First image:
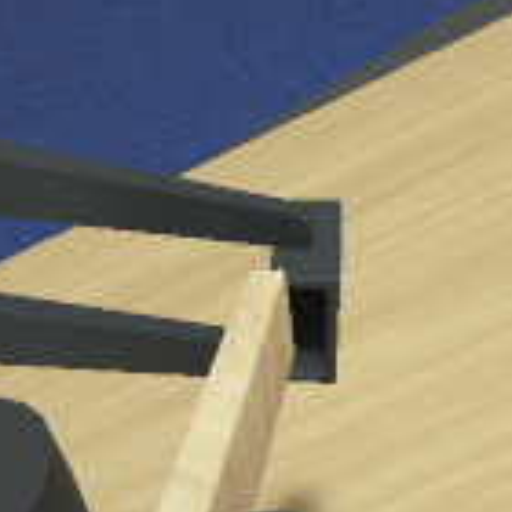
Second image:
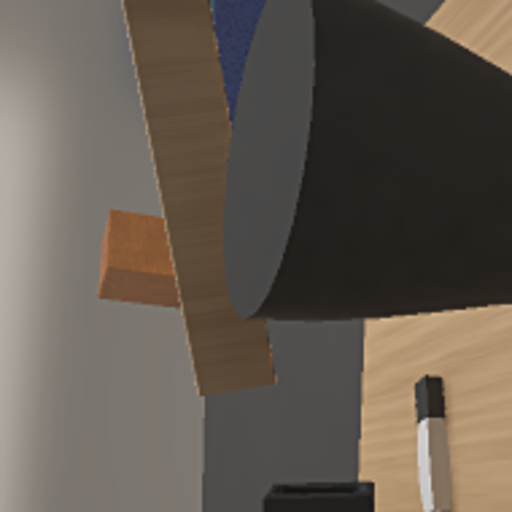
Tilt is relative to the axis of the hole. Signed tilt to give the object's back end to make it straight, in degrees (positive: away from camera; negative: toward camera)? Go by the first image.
+7°
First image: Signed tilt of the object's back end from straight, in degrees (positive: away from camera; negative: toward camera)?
-7°
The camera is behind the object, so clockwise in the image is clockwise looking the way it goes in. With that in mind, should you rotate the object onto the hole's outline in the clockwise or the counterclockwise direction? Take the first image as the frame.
Rotate it in the clockwise direction.
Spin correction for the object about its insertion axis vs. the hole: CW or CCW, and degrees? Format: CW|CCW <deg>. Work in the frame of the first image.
CW 8
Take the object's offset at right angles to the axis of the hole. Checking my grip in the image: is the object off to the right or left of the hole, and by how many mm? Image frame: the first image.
Left, 4.5 mm
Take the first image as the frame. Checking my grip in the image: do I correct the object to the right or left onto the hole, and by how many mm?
Right, 4.5 mm
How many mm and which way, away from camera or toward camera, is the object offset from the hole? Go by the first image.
11.6 mm toward the camera.
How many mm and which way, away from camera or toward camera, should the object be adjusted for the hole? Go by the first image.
11.6 mm away from the camera.
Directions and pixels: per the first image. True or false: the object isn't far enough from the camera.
True
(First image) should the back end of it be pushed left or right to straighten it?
right
